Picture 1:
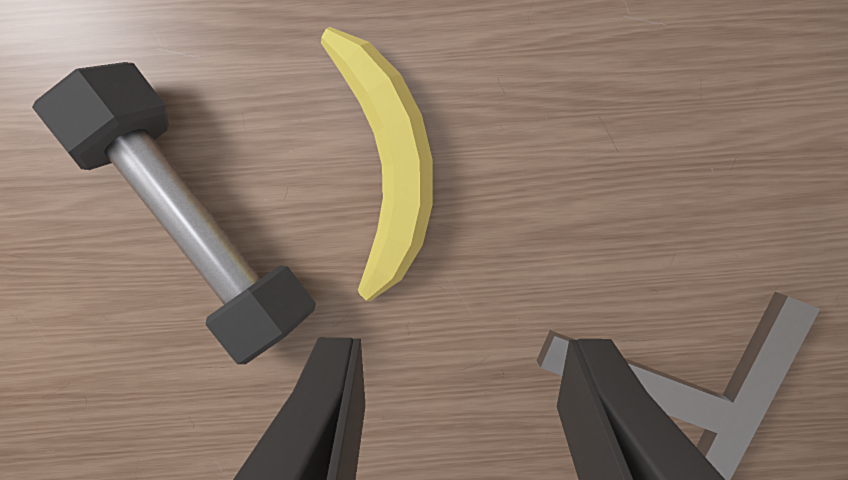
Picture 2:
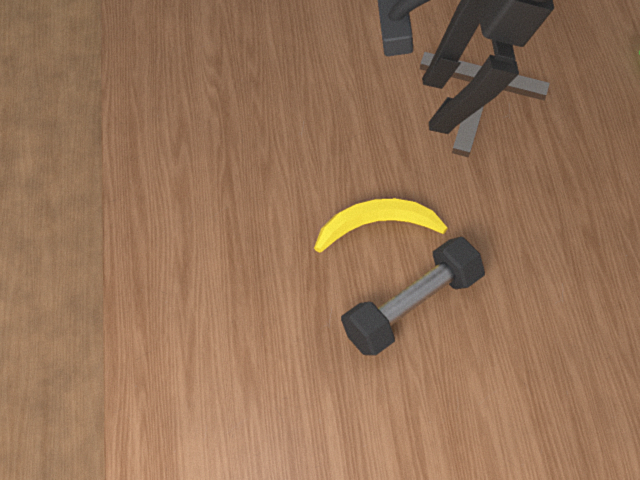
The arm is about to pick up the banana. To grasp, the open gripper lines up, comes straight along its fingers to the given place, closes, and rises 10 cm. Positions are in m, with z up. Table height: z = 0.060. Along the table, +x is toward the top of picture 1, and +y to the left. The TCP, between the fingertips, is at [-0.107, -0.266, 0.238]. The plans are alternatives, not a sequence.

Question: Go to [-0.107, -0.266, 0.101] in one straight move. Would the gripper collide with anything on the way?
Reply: No

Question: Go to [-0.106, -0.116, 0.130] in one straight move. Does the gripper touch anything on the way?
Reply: No.

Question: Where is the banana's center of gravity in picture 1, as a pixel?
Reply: [392, 164]

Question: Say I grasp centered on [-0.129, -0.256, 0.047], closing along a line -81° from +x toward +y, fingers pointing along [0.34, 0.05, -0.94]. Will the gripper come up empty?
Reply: Yes

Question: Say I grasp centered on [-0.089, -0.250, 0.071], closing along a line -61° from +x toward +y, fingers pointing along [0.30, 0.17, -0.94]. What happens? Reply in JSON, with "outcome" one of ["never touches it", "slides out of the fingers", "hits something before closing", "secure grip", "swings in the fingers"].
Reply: {"outcome": "hits something before closing"}

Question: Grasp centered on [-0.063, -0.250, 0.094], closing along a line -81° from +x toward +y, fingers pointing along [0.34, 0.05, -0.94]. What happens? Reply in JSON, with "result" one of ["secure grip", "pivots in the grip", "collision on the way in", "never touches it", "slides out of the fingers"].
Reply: {"result": "never touches it"}

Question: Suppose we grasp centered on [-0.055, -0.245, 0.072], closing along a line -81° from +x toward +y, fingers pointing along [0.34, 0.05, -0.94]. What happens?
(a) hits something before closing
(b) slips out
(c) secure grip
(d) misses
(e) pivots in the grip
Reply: c

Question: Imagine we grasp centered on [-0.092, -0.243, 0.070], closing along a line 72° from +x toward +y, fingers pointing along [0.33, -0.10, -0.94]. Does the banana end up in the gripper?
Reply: Yes

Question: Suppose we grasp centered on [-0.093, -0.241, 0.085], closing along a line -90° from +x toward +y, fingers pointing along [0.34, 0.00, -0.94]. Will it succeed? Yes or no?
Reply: No

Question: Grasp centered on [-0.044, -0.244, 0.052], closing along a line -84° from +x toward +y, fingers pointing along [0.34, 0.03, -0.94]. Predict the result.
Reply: A finger hits the table on the way in.

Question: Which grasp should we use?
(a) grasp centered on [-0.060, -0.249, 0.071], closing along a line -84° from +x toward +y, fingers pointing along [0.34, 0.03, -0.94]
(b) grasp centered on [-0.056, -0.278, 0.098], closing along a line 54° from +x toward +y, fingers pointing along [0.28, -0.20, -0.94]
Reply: (a)
